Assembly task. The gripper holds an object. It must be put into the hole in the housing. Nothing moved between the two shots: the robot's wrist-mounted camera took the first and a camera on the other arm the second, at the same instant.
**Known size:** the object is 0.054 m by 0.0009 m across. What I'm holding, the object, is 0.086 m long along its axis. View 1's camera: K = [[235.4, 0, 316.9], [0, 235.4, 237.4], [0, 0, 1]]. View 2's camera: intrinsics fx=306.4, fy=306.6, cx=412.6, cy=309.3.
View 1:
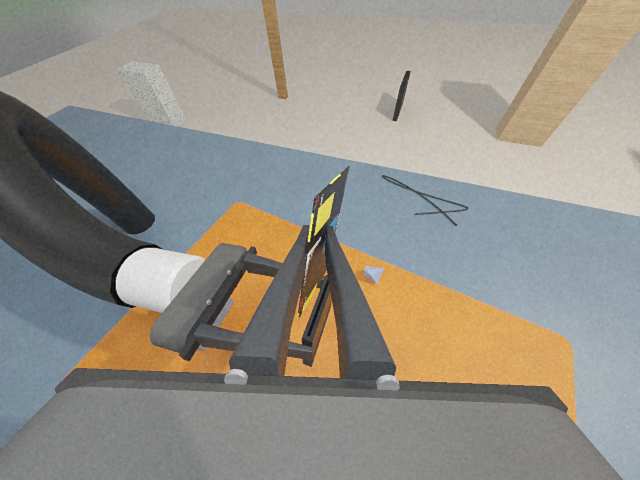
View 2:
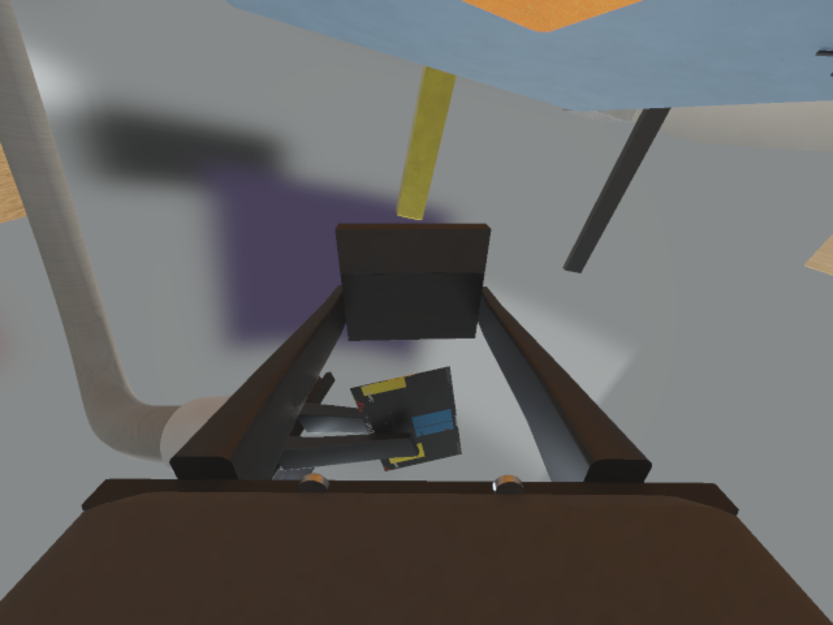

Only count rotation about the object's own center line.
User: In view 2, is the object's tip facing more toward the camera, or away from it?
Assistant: toward
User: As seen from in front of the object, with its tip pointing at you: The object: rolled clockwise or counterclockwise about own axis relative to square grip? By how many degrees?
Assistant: counterclockwise, 21°
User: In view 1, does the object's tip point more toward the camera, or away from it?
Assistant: away
